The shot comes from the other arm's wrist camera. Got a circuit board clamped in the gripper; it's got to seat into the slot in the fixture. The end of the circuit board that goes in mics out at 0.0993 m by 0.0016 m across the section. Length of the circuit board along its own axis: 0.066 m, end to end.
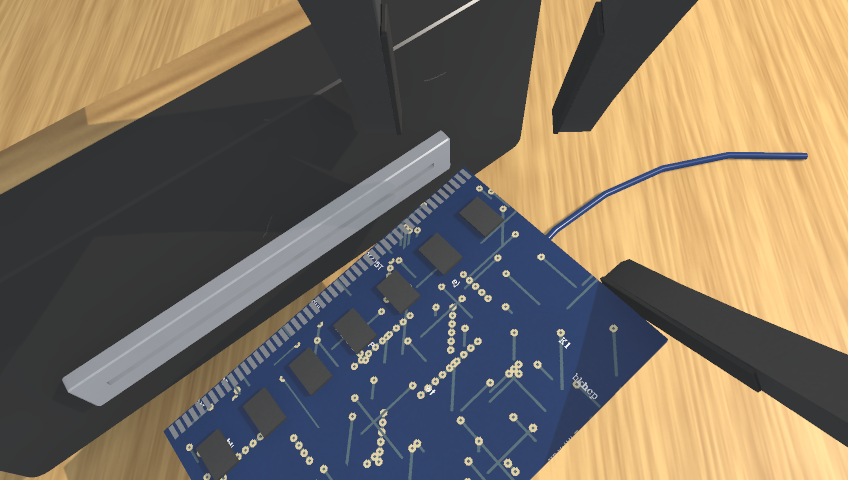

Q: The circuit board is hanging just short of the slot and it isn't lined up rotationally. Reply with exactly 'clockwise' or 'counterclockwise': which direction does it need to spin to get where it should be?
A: clockwise
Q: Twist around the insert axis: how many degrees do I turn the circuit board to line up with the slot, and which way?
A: 10°, clockwise
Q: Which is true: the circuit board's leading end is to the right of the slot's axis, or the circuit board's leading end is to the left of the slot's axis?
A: Right
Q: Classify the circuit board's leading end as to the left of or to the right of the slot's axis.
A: Right
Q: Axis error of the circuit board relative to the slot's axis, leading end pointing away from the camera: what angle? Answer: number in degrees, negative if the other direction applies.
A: 5
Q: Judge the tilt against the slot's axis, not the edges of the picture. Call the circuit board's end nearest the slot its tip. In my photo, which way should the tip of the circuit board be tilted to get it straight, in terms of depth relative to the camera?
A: Toward the camera
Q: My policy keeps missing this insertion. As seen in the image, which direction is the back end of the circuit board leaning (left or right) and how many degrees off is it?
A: Right, 2 degrees
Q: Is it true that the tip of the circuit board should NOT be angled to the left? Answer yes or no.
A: yes
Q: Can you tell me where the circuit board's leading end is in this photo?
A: x=321, y=293
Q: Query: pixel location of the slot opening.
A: x=285, y=264
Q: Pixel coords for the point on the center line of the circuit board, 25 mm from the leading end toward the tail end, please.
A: x=380, y=363
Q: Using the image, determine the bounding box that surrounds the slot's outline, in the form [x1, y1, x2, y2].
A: [114, 166, 428, 379]
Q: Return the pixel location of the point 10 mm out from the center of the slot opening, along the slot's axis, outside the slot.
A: x=306, y=291
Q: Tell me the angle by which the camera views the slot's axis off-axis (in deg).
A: 60
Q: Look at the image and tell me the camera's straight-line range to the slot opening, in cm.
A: 16.4 cm
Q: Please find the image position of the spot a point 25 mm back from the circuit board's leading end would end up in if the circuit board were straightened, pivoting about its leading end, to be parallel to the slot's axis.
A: x=379, y=367
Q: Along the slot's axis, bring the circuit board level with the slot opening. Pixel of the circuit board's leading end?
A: x=294, y=257
